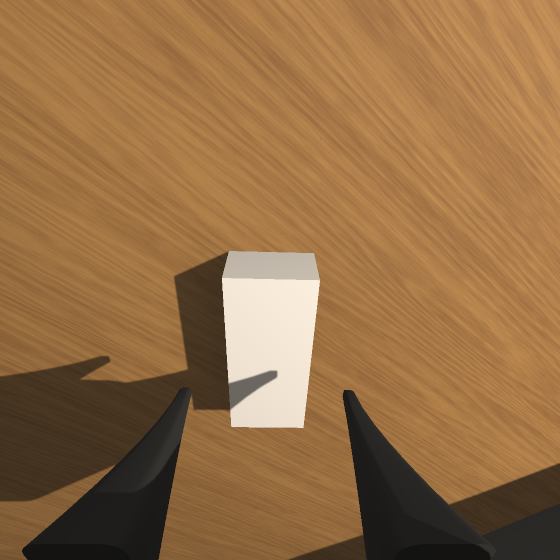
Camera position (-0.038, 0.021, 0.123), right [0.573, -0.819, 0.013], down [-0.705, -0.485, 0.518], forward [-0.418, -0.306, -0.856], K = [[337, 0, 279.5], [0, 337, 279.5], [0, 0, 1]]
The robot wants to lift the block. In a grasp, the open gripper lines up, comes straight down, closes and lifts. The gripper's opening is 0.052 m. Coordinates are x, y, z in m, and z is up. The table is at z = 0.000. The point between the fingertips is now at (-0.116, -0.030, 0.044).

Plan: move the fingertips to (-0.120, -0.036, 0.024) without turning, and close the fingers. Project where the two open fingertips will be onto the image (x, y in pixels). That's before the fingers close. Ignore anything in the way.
(210, 362) and (339, 365)

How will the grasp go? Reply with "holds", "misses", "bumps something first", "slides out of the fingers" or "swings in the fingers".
misses

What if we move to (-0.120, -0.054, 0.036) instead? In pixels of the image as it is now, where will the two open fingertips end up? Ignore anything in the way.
(246, 404) and (379, 406)

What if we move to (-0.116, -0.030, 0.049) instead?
(187, 402) and (345, 404)
